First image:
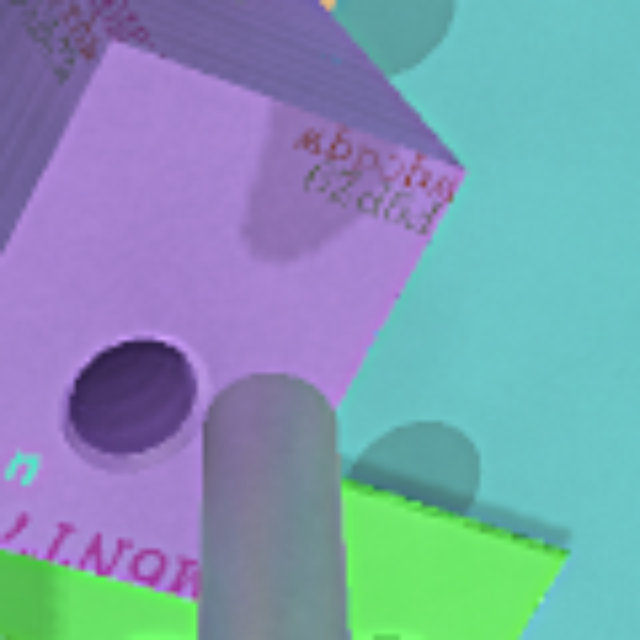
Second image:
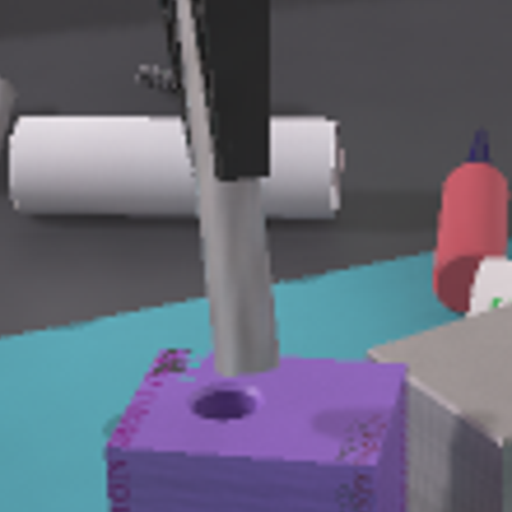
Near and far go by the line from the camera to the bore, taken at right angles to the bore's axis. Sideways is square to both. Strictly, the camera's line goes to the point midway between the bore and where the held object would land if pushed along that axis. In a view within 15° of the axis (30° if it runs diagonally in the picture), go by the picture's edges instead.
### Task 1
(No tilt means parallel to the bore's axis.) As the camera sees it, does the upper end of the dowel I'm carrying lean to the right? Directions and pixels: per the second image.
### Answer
No

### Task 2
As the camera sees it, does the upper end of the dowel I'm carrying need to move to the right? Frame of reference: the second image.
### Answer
Yes

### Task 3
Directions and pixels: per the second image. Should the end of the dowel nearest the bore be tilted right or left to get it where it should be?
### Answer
left

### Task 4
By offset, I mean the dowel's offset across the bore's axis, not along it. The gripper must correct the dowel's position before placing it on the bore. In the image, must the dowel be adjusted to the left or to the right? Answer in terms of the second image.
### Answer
To the left

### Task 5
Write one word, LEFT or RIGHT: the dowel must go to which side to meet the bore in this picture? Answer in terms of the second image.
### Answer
LEFT

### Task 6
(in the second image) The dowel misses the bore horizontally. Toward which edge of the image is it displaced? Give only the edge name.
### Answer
right

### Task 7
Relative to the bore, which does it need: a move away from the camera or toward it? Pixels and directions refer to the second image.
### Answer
away

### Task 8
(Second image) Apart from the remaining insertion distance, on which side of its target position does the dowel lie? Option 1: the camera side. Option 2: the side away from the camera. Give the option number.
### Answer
1

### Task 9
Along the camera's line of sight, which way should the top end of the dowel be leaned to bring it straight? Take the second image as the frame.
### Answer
Toward the camera

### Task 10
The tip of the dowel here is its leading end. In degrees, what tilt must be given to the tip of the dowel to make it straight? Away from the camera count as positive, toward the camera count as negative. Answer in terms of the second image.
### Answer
+18°
